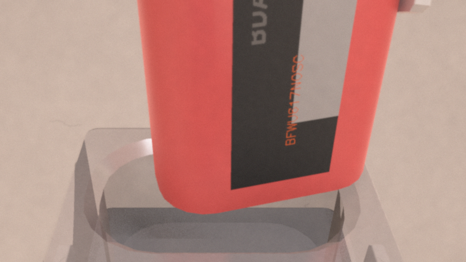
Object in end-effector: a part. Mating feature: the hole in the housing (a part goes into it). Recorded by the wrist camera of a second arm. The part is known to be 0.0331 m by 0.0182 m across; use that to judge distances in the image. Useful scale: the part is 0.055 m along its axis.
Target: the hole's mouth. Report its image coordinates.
(221, 187)

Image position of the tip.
(258, 169)

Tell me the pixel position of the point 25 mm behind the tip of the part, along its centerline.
(266, 22)

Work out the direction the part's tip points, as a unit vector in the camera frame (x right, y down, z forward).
[0.02, 0.79, 0.61]

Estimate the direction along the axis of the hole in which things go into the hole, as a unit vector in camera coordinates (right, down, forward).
[0.00, 0.79, 0.61]

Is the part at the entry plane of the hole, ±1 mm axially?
Yes

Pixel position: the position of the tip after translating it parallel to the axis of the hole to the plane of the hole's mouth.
(258, 171)

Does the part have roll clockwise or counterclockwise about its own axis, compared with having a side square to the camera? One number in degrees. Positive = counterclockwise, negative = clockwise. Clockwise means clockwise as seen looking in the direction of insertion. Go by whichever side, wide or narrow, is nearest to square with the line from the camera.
20.9

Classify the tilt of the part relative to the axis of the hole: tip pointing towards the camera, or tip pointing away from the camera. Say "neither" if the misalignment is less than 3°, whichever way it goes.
neither

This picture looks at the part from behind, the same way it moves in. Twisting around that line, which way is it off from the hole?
Counterclockwise.

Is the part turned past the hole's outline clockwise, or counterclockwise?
counterclockwise

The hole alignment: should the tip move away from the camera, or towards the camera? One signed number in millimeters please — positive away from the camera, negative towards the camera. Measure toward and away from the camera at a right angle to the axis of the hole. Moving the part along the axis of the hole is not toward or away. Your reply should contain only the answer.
-4.5
